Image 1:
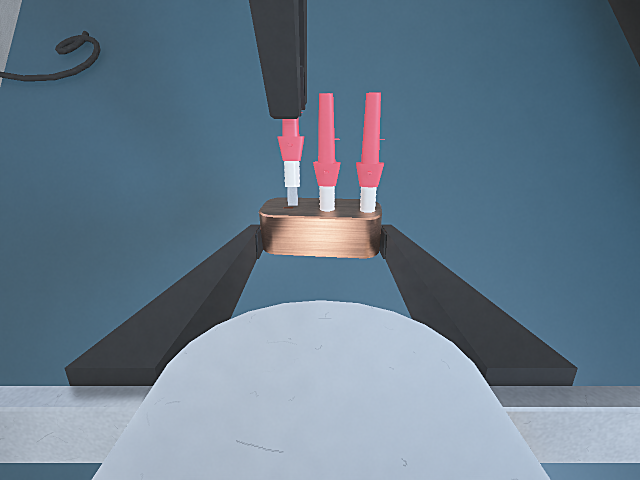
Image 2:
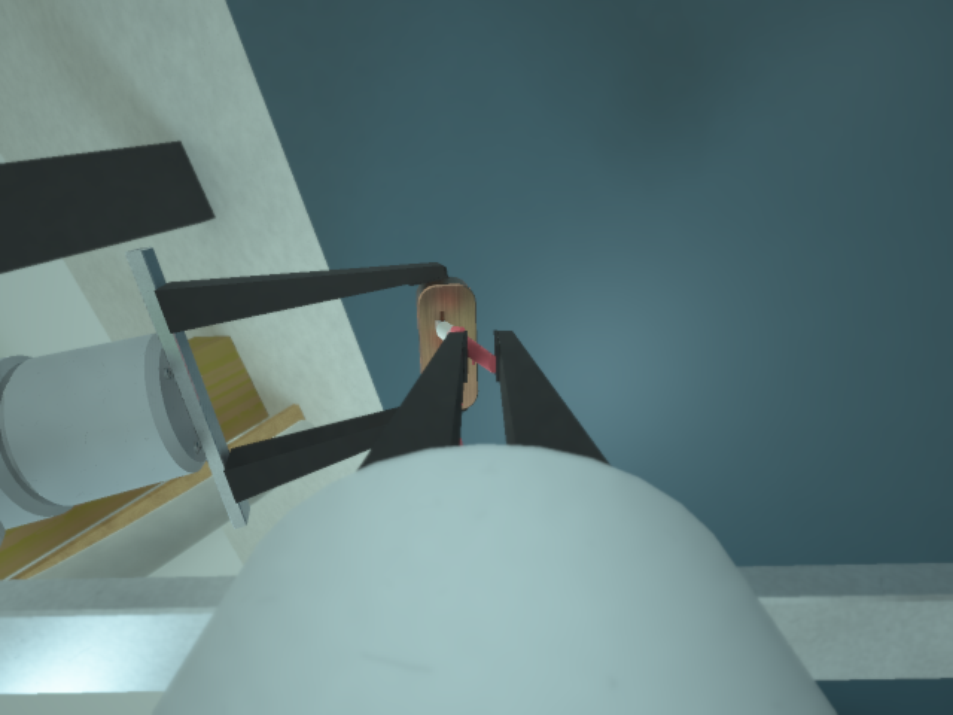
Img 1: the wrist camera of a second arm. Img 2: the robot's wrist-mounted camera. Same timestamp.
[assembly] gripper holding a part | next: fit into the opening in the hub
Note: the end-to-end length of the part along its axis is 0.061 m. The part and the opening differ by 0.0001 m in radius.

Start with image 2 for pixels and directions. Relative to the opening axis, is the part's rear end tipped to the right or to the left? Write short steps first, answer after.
Leading end at [437, 325]
50 mm back along its center line: [480, 355]
If it were straight, that would be at [449, 361]
The difference has a component of 32.1 px to the right
At about 2.86 px/mm, that's 32.1 / 2.86 = 11.2 mm
Its rear end leans asin(11.2 / 50) = 13° that way, so its leading end points to the left
Final answer: Right
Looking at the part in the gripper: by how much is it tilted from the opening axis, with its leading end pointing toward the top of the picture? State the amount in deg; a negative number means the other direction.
-1
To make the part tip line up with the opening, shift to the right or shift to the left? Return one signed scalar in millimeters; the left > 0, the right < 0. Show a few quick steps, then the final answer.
Leading end at [437, 325], opening at [442, 316]
Gap along the axis ≈ 2.5 mm
Pushed straight in, it lands at [437, 324]
Its miss has a component of 5.6 px to the left
Scale that way ≈ 2.24 px/mm
Offset = 5.6 / 2.24 = 2.5 mm
Final answer: -2.5
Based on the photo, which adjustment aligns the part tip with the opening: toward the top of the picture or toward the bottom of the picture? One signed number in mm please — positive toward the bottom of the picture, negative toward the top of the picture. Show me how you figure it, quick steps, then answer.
Leading end at [437, 325], opening at [442, 316]
Gap along the axis ≈ 2.5 mm
Pushed straight in, it lands at [437, 324]
Its miss has a component of 7.1 px toward the bottom of the picture
Scale that way ≈ 2.18 px/mm
Offset = 7.1 / 2.18 = 3.3 mm
Final answer: -3.3
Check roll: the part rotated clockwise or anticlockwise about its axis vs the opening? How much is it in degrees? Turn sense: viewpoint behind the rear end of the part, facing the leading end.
Hard to tell from this view: probably between 18 degrees clockwise and 14 degrees anticlockwise. I'd look again from closer, or from another side.
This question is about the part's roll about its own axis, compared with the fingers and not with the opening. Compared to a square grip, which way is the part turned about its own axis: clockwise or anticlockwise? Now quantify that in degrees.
Unclear from this view: somewhere between 21 degrees clockwise and 12 degrees anticlockwise. I'd look again from closer, or from another side.
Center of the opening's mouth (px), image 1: [288, 207]
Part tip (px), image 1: [293, 205]
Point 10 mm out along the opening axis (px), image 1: [286, 188]
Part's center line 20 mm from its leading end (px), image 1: [291, 163]
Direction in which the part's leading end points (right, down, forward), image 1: [0.01, 0.97, 0.25]
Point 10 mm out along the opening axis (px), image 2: [444, 322]
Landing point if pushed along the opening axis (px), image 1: [293, 209]
